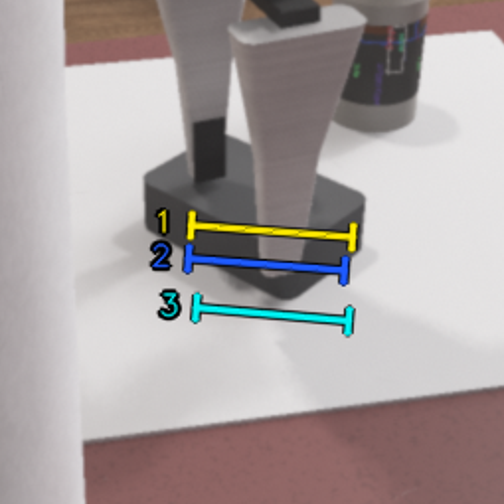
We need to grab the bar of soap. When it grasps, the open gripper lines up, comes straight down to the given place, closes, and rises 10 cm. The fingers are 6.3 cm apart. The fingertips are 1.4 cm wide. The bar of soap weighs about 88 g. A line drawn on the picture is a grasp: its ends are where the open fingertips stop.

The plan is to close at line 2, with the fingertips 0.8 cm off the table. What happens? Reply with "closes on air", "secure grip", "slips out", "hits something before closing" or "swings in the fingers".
slips out
